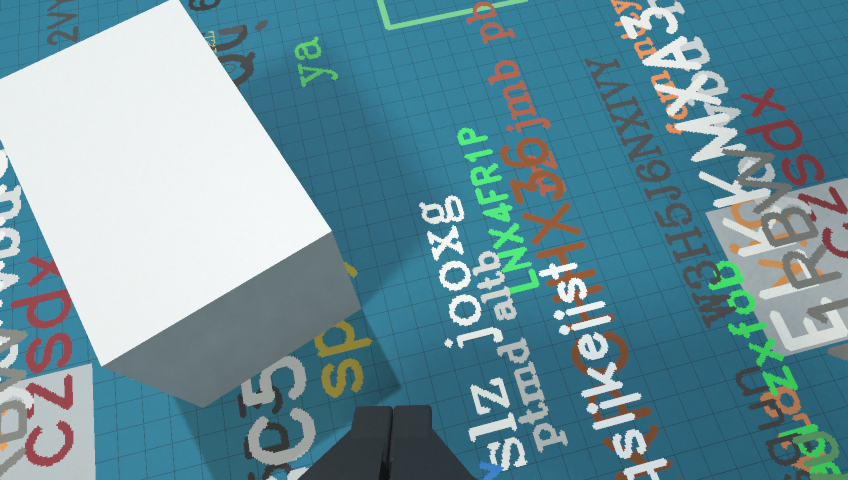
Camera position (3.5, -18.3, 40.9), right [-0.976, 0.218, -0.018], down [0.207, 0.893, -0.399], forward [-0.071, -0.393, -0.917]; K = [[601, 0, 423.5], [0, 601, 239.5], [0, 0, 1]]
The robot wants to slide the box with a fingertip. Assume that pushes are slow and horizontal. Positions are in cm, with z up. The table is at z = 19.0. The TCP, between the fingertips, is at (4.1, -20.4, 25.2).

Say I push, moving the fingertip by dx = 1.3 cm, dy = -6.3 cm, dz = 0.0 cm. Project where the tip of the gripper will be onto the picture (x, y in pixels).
(309, 211)

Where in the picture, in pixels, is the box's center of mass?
(190, 210)

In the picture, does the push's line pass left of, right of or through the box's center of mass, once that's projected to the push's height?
Right of it

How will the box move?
It slides, and turns counterclockwise by about 10° (seen from above).

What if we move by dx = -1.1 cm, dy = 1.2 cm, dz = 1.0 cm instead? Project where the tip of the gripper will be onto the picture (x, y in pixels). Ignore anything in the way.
(447, 452)

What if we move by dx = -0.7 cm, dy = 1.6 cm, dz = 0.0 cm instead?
(435, 476)
